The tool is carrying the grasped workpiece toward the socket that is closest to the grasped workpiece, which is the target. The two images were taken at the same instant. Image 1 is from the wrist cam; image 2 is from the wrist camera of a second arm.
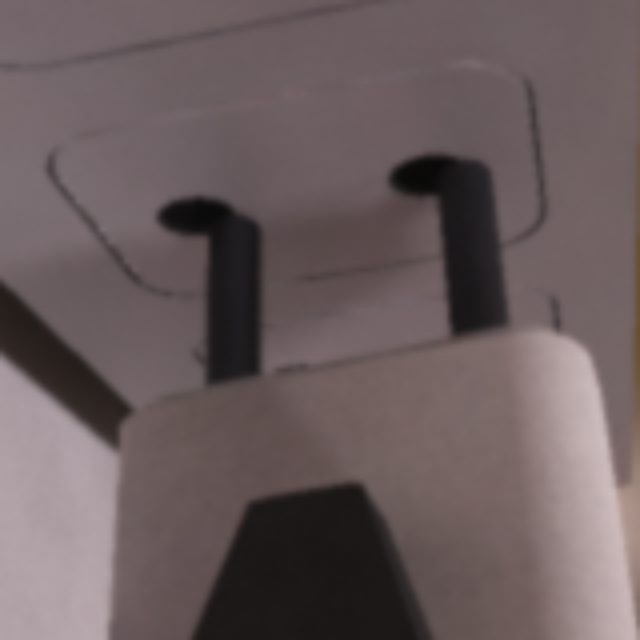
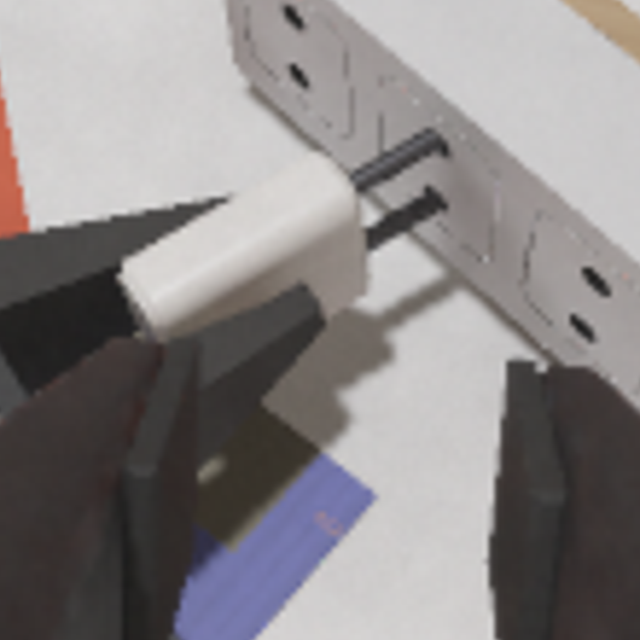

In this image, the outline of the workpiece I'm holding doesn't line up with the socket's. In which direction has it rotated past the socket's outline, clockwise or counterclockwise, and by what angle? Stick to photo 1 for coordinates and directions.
Counterclockwise, 5°.
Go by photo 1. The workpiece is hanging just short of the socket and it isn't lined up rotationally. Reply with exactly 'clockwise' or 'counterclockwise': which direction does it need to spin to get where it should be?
clockwise
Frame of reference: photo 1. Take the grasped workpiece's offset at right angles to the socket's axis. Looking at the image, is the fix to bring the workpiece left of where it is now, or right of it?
The fix is to bring it left.
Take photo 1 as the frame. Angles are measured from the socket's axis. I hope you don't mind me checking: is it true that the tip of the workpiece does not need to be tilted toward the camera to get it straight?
No
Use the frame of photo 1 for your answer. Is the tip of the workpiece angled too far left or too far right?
Too far right
